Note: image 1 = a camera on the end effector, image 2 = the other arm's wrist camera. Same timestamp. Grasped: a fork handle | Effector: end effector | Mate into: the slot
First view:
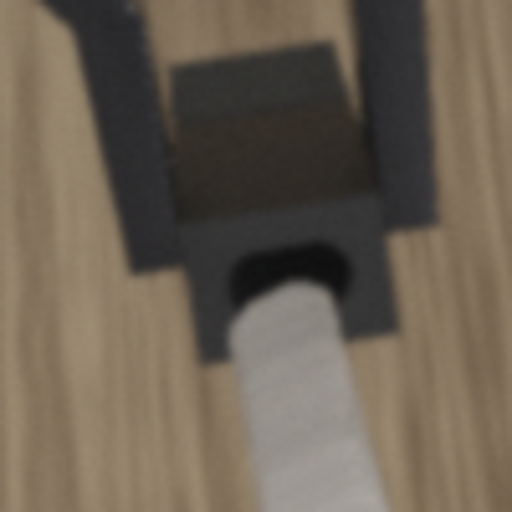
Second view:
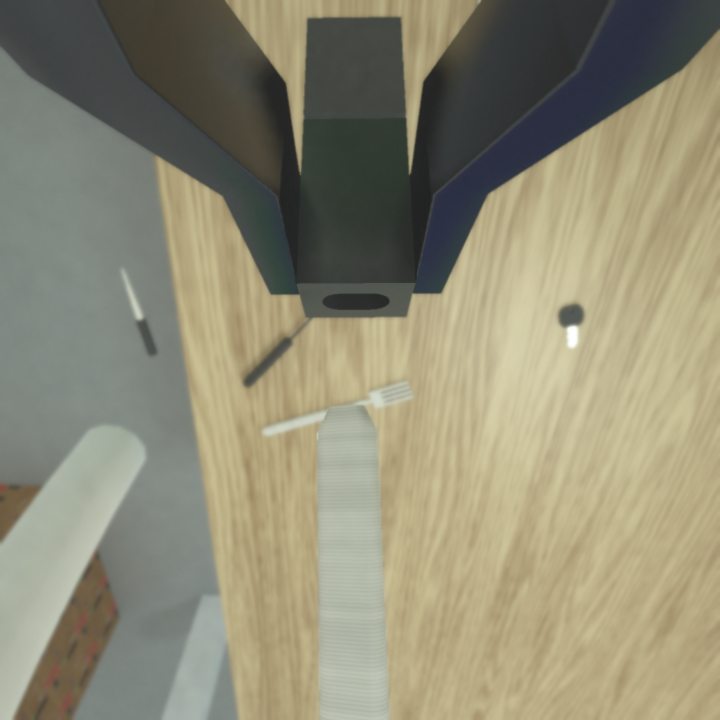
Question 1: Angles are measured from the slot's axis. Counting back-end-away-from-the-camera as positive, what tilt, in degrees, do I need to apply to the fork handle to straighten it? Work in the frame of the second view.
-4 degrees

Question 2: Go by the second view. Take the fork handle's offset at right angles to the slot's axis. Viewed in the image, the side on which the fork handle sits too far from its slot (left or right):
Left

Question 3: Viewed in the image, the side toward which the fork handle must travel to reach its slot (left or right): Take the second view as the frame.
Right

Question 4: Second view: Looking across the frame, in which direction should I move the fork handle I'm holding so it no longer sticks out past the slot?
To the right.

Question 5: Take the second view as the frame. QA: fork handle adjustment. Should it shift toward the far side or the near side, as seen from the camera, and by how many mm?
Far side, 5.0 mm

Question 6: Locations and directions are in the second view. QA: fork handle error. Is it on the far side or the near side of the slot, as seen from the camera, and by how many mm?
Near side, 5.0 mm
